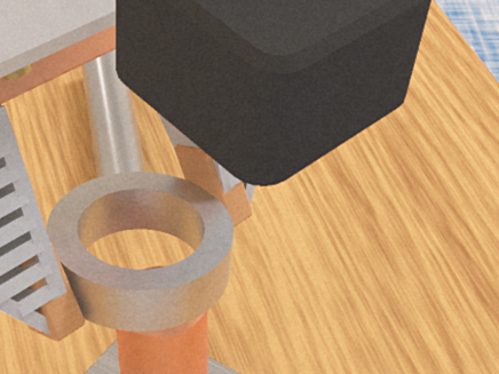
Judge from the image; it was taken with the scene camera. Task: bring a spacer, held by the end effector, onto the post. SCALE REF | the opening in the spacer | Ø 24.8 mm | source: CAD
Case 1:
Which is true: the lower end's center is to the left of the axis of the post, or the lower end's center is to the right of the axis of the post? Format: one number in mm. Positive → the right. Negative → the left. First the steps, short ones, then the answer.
Lower end at (140, 268), post at (160, 293)
Gap along the axis ≈ 3.5 mm
Pushed straight on, it lands at (141, 279)
Its miss has a component of 18.4 px to the left
Scale that way ≈ 4.95 px/mm
Offset = 18.4 / 4.95 = 3.7 mm
=> -3.7
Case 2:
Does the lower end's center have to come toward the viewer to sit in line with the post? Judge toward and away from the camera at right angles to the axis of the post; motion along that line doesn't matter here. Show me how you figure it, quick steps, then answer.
Lower end at (140, 268), post at (160, 293)
Gap along the axis ≈ 3.5 mm
Pushed straight on, it lands at (141, 279)
Its miss has a component of 15.4 px away from the viewer
Scale that way ≈ 3.66 px/mm
Offset = 15.4 / 3.66 = 4.2 mm
=> yes
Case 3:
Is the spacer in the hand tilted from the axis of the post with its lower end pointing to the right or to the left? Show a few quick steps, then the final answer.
Lower end at (140, 268)
10 mm back along its center line: (141, 231)
If it were straight, that would be at (138, 234)
The difference has a component of 3.5 px to the right
At about 5.14 px/mm, that's 3.5 / 5.14 = 0.7 mm
Its rear end leans asin(0.7 / 10) = 4° that way, so its lower end points to the left
=> left
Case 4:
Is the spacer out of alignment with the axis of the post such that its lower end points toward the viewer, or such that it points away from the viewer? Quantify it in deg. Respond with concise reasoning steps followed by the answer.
Lower end at (140, 268)
10 mm back along its center line: (141, 231)
If it were straight, that would be at (138, 234)
The difference has a component of 3.3 px away from the viewer
At about 3.62 px/mm, that's 3.3 / 3.62 = 0.9 mm
Its rear end leans asin(0.9 / 10) = 5° that way, so its lower end points toward the viewer
=> toward, 5 degrees
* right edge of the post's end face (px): (197, 291)
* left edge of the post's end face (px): (122, 296)
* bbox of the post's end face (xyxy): [122, 266, 197, 322]
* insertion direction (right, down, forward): [-0.08, 0.72, 0.69]
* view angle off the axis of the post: 41 degrees
